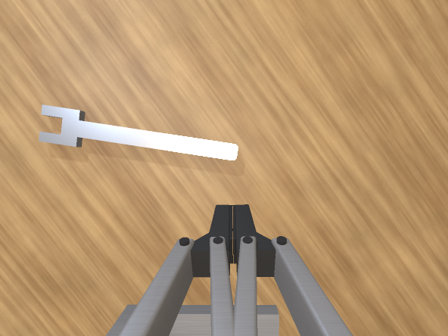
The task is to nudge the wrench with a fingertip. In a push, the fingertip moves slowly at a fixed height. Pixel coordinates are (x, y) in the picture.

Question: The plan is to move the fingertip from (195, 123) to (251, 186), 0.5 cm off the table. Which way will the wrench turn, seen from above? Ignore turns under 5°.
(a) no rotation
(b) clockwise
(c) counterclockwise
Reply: b
